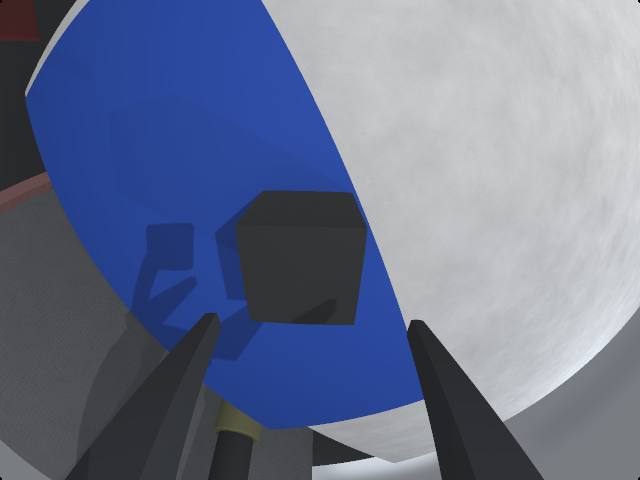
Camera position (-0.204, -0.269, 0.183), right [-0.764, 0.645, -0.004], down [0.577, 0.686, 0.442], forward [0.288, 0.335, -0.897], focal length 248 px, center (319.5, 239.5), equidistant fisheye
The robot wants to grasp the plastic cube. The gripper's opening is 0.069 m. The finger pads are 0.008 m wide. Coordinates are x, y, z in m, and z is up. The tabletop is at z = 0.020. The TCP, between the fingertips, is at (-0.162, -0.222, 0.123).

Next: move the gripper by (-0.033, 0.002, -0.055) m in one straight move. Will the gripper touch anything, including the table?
Yes
